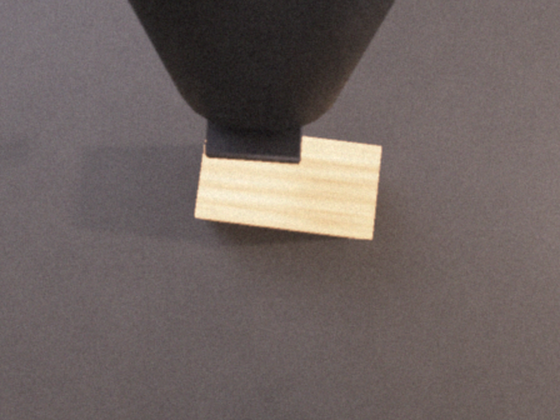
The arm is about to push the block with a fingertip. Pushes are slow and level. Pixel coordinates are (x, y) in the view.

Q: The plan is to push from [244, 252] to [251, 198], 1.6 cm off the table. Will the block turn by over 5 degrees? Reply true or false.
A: true
